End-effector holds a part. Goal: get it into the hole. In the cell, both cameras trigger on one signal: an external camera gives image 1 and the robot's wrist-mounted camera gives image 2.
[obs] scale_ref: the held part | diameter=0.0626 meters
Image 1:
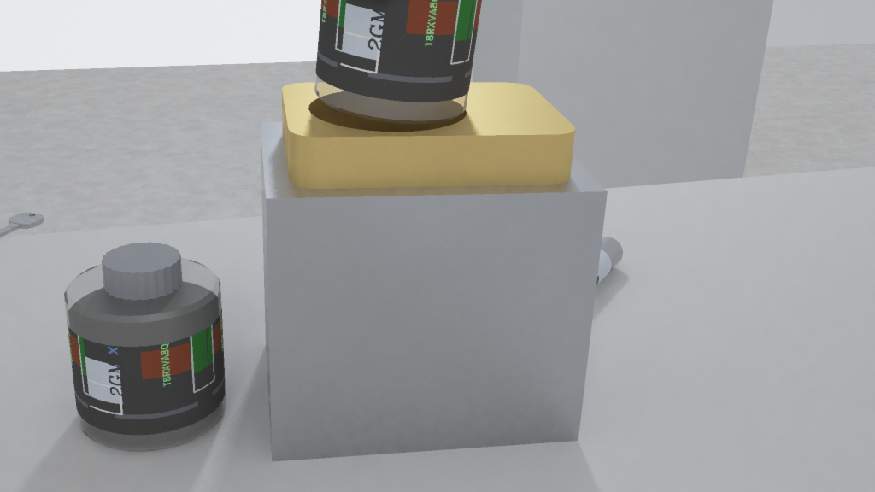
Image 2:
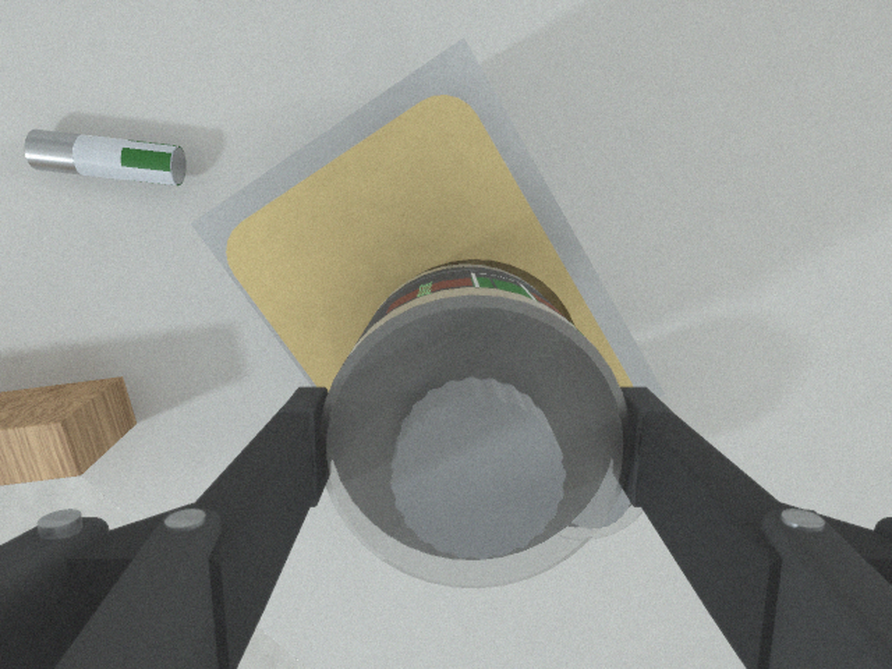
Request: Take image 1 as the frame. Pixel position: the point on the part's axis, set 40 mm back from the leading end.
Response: [401, 3]

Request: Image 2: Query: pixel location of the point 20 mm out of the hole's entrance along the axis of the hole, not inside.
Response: [477, 390]

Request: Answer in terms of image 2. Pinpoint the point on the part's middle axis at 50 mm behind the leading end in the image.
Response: [472, 429]

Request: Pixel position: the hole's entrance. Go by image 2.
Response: [473, 365]

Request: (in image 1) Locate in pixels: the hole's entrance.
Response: [387, 108]

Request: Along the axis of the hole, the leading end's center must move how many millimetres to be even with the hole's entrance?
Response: 2.6 mm

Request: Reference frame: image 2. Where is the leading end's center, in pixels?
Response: [465, 369]

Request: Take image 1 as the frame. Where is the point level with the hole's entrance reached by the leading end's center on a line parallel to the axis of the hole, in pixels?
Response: [390, 107]

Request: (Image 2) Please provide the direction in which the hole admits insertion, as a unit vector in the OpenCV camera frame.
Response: [-0.02, -0.29, 0.96]

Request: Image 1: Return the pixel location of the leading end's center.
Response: [390, 101]

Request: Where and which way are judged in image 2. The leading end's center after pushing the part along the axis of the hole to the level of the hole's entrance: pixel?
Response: [464, 366]

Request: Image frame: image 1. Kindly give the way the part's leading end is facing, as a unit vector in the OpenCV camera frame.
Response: [-0.13, 0.91, 0.40]

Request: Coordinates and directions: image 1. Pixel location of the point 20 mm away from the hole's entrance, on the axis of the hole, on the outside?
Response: [389, 60]

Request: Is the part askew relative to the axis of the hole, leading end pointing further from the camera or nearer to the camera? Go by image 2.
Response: further

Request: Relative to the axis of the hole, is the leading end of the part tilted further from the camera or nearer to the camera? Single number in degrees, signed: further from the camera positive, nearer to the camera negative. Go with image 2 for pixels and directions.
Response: 4.8

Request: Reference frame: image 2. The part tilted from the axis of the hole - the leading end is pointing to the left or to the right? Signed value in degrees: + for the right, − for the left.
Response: 0.2

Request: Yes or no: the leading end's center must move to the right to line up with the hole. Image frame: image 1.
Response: no
